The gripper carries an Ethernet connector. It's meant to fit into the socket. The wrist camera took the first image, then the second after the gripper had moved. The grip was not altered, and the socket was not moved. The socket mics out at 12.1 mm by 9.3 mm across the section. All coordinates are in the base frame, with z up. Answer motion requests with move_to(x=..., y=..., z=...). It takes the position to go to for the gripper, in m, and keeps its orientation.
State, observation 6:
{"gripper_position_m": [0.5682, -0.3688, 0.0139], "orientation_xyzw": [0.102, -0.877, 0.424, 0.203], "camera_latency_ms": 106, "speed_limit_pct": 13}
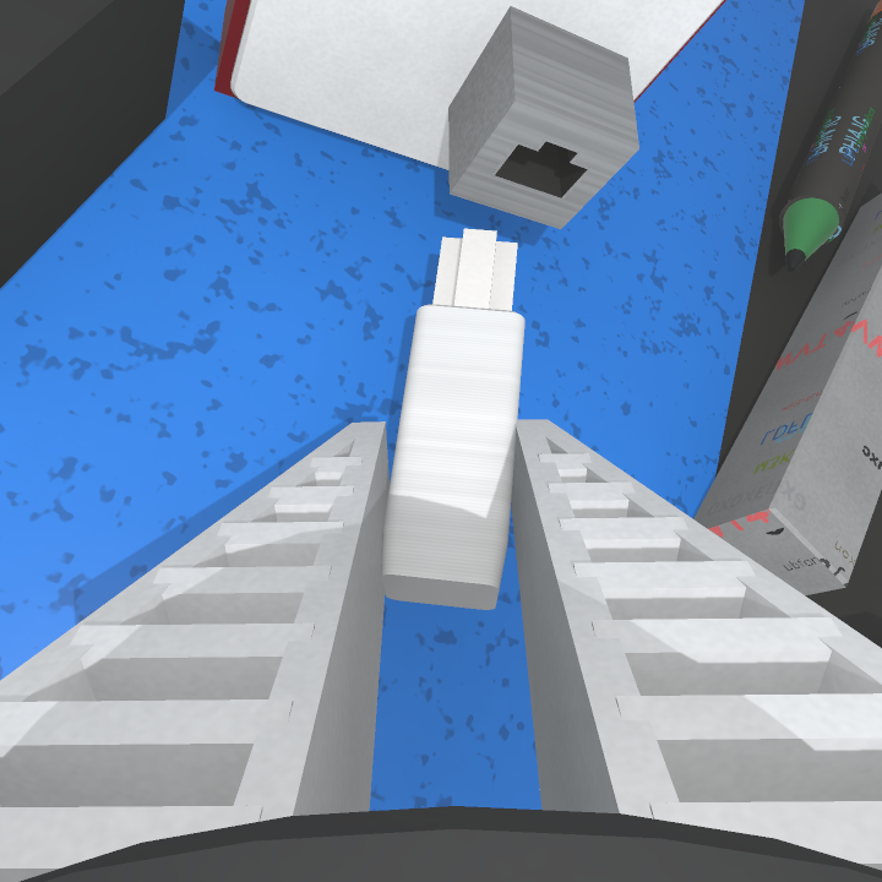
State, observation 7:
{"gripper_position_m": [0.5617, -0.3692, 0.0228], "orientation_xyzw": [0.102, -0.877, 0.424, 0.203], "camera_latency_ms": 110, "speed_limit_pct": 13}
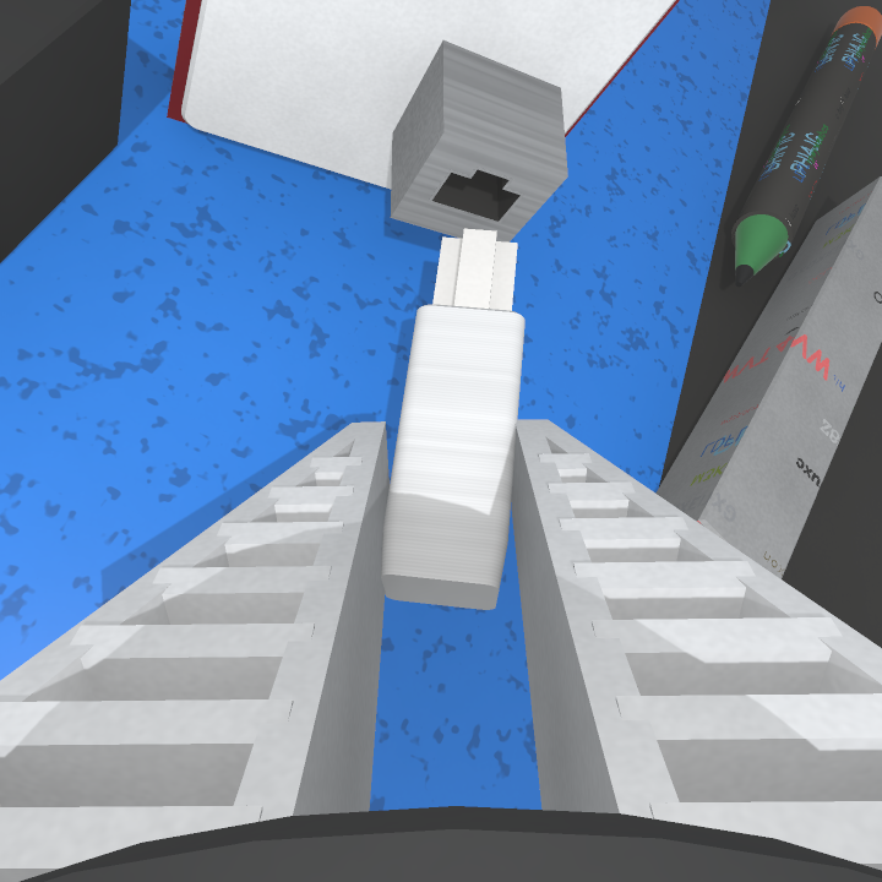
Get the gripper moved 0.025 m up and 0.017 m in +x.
move_to(x=0.5787, y=-0.3692, z=0.0478)
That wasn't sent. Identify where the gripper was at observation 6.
[0.5682, -0.3688, 0.0139]
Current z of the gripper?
0.0228 m
